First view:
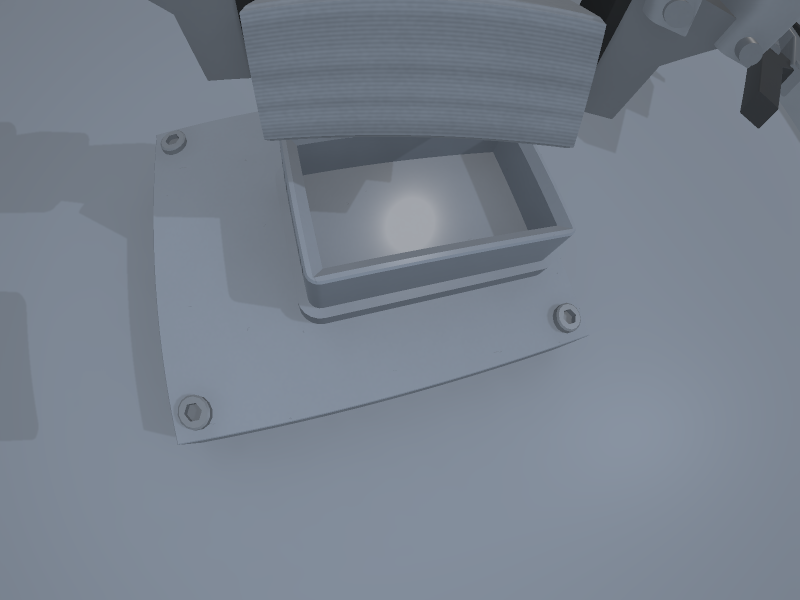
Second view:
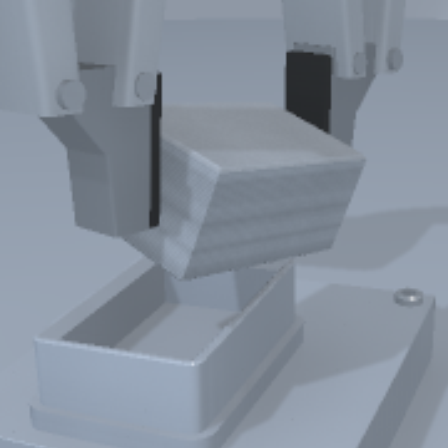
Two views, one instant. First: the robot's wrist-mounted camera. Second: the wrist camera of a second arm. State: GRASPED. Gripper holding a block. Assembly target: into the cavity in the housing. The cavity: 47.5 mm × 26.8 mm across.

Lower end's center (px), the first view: (419, 103)
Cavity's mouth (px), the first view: (433, 176)
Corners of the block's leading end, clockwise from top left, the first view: (303, 81), (529, 87), (567, 148), (271, 140)
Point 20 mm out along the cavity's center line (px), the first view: (465, 101)
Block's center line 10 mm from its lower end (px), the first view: (421, 49)
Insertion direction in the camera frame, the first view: [-0.17, 0.31, 0.94]
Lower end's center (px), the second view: (213, 232)
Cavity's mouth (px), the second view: (173, 295)
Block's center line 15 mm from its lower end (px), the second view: (238, 160)
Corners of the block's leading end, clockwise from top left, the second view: (86, 213), (238, 193), (325, 250), (180, 281)
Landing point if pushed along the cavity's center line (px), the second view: (215, 293)
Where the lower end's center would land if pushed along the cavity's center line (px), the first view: (406, 148)
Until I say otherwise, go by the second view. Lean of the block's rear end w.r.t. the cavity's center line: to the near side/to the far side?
Near side
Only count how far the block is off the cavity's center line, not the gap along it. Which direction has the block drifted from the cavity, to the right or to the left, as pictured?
It has drifted to the right.
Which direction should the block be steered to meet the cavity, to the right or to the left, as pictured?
It should be steered to the left.
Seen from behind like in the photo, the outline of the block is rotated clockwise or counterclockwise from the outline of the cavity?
clockwise
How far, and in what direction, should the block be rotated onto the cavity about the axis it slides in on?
19 degrees counterclockwise
